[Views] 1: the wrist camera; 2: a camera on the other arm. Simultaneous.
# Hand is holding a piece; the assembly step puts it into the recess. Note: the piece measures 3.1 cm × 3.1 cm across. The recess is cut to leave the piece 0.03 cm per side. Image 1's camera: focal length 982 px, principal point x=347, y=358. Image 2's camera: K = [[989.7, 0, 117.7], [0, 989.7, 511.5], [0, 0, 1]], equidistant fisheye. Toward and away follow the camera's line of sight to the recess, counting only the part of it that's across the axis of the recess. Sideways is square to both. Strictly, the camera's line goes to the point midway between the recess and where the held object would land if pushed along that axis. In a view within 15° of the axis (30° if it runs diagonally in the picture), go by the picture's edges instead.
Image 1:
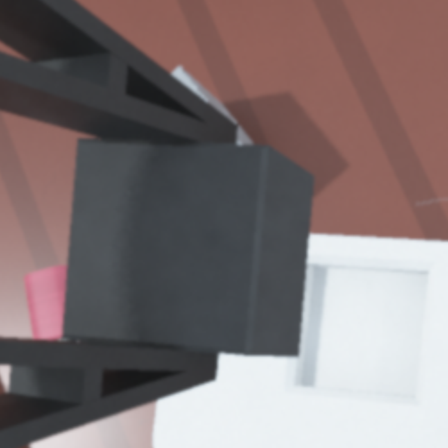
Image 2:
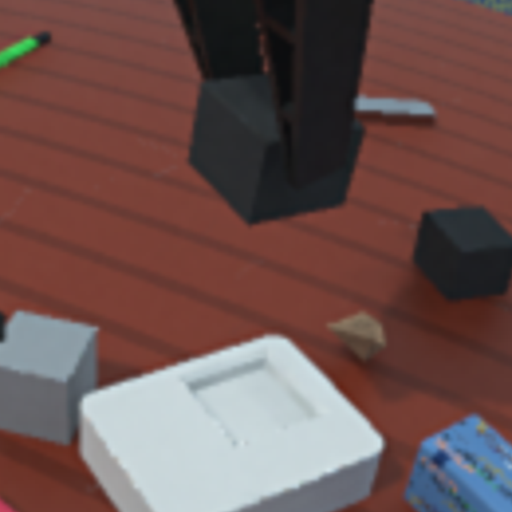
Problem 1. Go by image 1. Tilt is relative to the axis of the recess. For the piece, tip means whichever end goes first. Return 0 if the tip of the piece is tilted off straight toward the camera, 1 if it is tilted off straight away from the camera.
1

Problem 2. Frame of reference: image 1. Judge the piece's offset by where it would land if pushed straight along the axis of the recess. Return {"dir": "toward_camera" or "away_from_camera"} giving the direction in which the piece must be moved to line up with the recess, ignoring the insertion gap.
{"dir": "toward_camera"}

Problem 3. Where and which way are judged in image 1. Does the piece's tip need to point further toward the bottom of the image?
Yes

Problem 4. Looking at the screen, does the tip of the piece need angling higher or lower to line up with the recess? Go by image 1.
Lower
